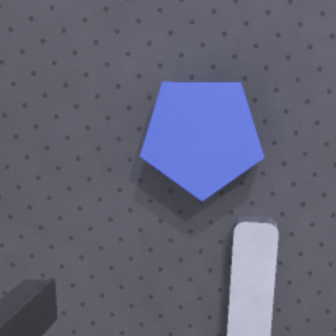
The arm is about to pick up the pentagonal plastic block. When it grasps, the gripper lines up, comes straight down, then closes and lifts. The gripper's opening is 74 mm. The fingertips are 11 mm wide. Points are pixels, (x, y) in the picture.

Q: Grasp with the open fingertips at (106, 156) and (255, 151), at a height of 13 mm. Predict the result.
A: A finger hits the pentagonal plastic block on the way in.
